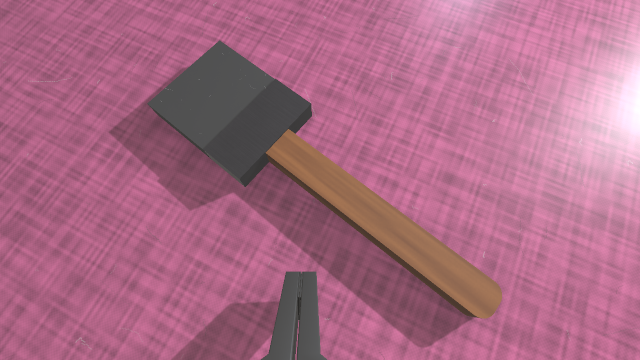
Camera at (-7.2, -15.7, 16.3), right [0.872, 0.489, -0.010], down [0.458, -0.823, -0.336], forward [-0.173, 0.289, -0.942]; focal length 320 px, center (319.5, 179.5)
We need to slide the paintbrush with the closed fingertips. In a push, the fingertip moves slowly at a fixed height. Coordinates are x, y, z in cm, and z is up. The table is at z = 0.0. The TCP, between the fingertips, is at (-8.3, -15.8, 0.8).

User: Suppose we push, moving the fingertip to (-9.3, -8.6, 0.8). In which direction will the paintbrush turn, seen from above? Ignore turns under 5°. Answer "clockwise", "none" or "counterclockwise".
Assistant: counterclockwise

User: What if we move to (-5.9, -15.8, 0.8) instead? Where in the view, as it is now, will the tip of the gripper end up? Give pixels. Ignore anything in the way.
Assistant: (347, 311)

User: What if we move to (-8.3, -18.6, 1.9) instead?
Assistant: (265, 344)

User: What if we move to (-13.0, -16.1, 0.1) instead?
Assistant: (219, 240)

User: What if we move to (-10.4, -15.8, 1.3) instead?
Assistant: (260, 258)
